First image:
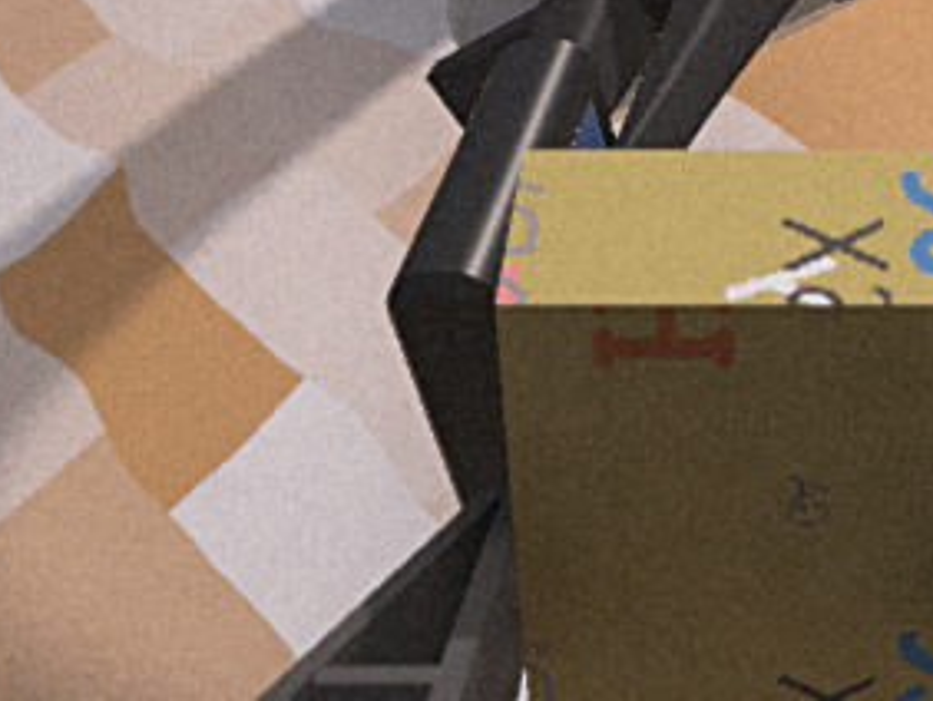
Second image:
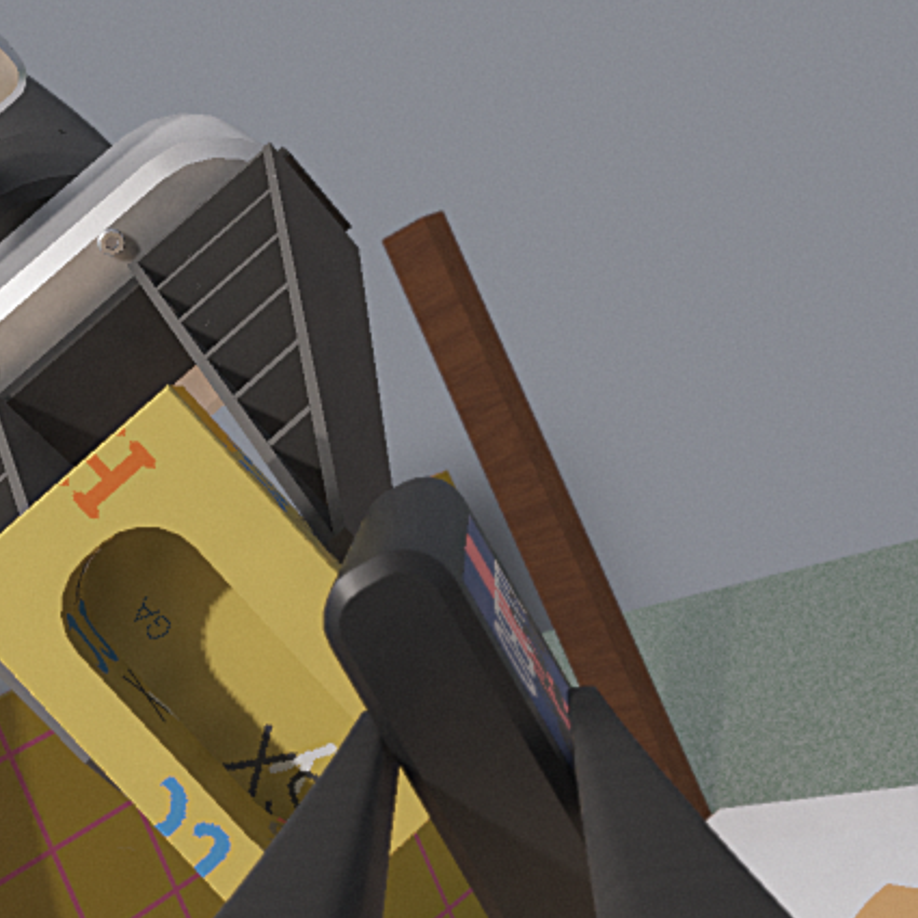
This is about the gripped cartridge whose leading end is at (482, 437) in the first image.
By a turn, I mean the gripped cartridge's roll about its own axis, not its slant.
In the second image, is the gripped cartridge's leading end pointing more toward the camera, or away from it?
away
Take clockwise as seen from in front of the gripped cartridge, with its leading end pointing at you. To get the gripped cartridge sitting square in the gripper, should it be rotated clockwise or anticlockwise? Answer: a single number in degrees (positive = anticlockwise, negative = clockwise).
23.0
